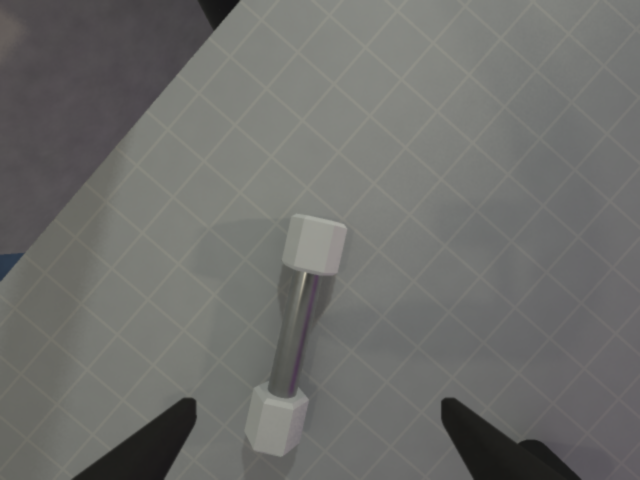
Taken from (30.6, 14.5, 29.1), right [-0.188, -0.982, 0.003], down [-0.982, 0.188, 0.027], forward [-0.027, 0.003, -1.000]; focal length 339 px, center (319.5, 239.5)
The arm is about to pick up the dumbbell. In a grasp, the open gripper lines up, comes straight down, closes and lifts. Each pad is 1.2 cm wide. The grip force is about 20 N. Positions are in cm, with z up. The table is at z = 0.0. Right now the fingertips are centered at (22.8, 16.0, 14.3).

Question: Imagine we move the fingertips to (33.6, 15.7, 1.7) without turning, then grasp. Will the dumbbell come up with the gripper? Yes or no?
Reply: No

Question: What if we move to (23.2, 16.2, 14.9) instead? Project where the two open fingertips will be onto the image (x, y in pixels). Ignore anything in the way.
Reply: (183, 408) and (438, 408)

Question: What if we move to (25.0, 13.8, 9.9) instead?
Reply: (255, 324) and (443, 324)

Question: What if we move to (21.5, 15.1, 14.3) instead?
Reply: (222, 435) and (466, 434)

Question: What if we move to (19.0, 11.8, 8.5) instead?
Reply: (309, 407) and (484, 407)

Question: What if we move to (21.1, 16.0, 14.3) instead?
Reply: (204, 447) and (447, 446)

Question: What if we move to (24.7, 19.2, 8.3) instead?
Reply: (174, 338) and (349, 338)

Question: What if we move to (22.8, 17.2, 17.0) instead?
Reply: (138, 454) and (434, 454)

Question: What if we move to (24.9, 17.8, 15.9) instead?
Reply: (125, 388) and (399, 388)
